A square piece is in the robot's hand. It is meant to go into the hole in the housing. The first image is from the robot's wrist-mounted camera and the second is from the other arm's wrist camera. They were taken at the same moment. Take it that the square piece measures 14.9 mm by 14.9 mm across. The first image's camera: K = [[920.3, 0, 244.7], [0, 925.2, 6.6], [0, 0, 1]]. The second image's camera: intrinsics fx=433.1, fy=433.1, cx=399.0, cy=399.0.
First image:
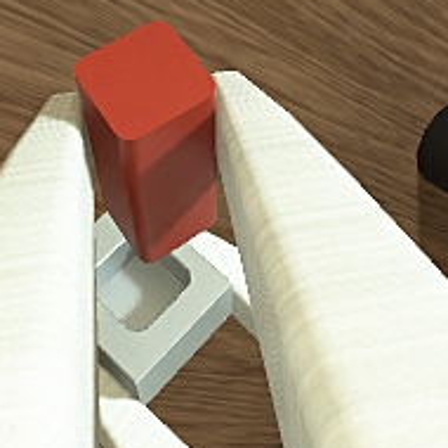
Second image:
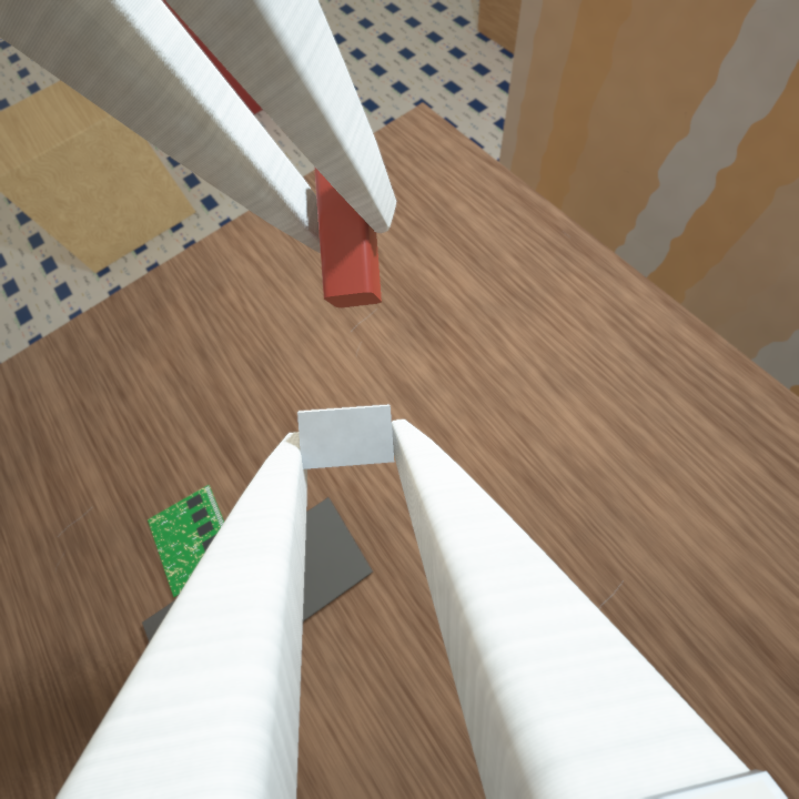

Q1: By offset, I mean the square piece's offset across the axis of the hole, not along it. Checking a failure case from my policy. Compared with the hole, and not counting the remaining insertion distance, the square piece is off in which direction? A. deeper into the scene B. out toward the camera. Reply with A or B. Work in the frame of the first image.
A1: B
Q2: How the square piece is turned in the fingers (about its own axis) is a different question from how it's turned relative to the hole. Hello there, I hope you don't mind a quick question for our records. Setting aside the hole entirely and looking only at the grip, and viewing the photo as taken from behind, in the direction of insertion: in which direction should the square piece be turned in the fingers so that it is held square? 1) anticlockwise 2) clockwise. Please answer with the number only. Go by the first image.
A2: 2
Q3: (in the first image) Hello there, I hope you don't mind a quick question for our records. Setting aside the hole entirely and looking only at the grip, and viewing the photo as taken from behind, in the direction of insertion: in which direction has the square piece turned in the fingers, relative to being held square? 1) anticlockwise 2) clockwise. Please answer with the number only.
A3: 1
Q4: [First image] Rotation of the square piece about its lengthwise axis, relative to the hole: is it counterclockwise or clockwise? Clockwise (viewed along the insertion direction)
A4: clockwise
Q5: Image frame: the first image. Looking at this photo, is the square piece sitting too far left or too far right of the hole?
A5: It's sitting too far right.
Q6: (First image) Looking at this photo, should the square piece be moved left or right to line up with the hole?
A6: It should be moved left.
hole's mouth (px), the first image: (138, 279)
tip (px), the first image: (160, 208)
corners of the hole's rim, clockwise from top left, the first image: (81, 281), (139, 225), (195, 276), (137, 336)
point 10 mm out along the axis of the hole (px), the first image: (134, 257)
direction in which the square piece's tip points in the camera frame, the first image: [-0.02, 0.62, 0.78]
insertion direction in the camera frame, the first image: [-0.02, 0.62, 0.78]
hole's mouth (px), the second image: (350, 407)
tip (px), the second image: (353, 300)
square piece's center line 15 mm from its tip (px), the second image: (350, 250)
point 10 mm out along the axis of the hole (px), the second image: (348, 375)
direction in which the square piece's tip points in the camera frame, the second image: [0.07, 1.00, -0.01]
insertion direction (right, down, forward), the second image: [0.07, 1.00, -0.01]
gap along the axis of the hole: 31.8 mm
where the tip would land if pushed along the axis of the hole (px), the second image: (361, 406)
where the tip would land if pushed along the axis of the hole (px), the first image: (169, 283)
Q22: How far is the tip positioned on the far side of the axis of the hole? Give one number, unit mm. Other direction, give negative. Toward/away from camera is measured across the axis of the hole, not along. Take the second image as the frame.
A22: -5.1
